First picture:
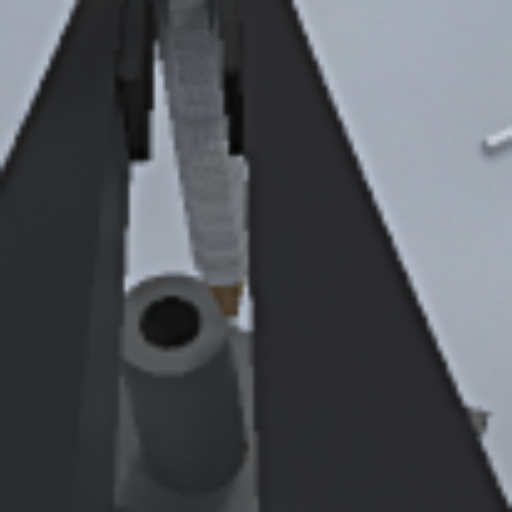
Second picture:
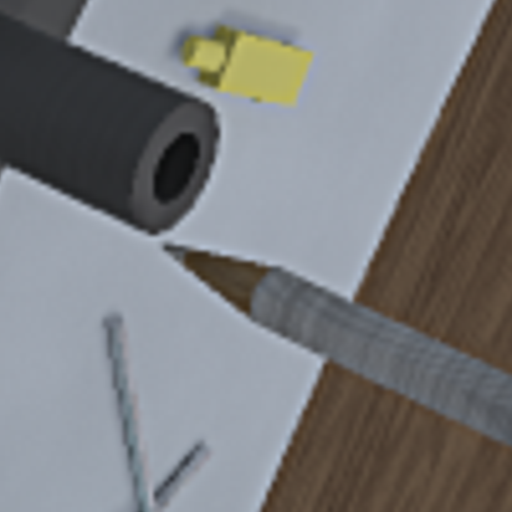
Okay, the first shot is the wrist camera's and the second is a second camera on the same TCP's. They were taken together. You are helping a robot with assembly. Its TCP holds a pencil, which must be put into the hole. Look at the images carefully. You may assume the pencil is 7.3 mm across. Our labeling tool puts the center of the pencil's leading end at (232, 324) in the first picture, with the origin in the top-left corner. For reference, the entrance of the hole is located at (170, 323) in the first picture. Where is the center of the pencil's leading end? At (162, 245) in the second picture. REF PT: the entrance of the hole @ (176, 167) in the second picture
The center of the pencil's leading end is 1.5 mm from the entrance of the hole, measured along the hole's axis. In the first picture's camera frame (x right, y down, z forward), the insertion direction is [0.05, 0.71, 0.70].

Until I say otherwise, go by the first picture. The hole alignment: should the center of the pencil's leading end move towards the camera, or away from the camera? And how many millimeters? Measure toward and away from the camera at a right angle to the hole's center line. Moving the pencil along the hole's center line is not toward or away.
Away, 2.7 mm
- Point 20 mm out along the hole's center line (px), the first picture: (153, 235)
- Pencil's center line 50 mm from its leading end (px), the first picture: (197, 72)
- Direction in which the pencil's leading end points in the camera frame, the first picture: [0.05, 0.71, 0.70]
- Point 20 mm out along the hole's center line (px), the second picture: (329, 237)
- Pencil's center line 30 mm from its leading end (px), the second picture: (395, 356)
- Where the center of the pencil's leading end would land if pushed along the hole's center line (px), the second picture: (152, 240)
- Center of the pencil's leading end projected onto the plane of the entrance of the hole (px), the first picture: (233, 330)
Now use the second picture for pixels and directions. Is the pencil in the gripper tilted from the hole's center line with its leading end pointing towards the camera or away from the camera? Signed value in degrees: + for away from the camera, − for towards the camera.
0
